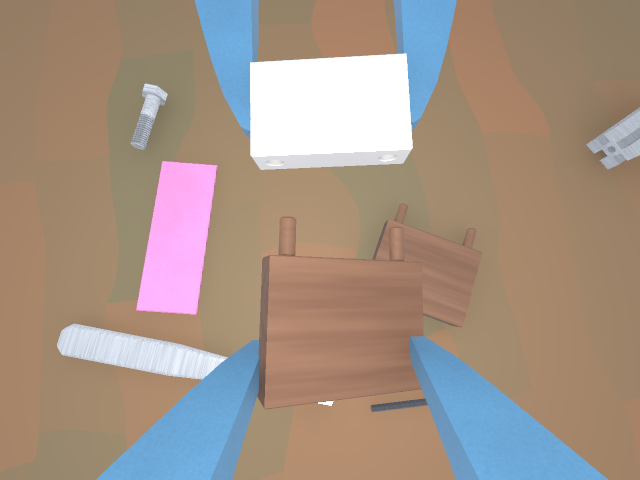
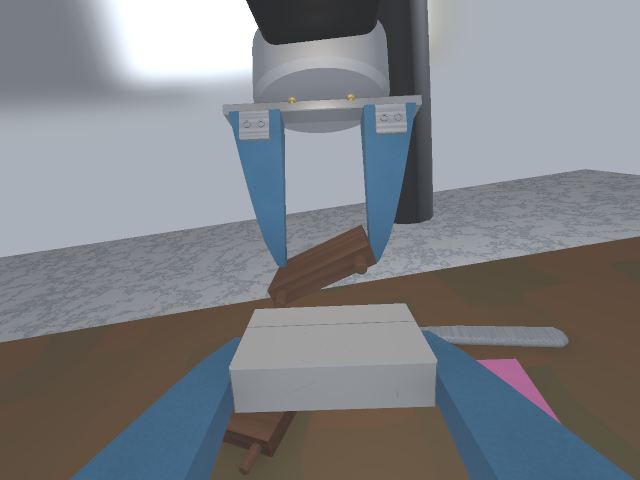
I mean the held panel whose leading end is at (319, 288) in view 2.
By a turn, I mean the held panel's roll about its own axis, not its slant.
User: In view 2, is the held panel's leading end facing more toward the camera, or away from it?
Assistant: toward
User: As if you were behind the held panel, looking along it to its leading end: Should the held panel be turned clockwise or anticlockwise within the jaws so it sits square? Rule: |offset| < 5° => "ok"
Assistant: anticlockwise
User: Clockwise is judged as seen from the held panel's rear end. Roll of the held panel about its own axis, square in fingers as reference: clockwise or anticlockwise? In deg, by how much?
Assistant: clockwise, 24°
